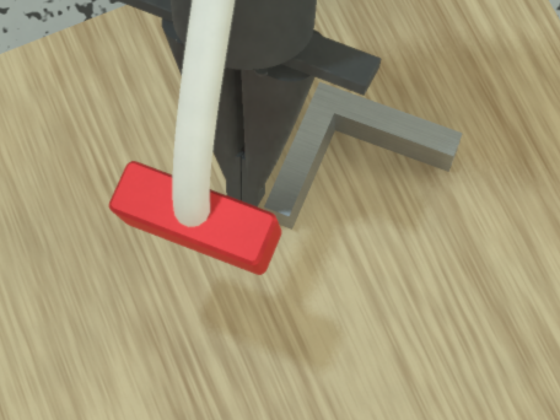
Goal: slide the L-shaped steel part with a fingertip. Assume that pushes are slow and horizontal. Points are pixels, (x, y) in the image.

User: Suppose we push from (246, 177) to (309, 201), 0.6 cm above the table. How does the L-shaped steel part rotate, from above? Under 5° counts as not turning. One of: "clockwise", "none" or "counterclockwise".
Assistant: counterclockwise

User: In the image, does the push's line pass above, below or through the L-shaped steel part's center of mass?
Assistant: Below it

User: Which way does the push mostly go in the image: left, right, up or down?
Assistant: right
